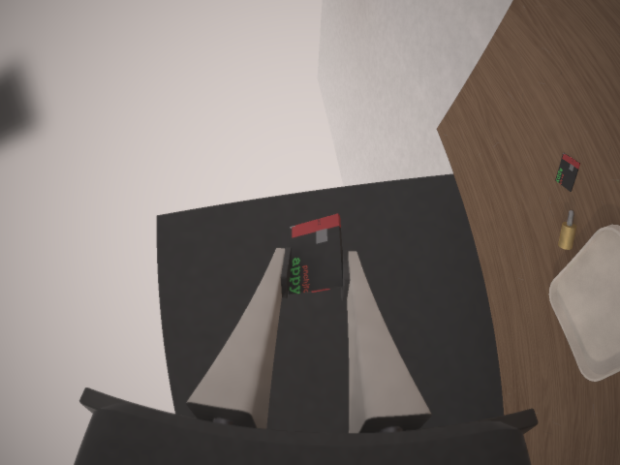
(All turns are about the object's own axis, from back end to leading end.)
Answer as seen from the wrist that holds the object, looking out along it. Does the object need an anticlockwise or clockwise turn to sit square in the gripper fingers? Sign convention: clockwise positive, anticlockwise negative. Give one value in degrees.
28

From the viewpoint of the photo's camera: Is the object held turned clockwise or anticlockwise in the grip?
anticlockwise

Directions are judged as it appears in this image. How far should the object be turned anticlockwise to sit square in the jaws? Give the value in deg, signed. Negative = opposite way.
-28

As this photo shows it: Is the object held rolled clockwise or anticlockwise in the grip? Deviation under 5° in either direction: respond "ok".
anticlockwise
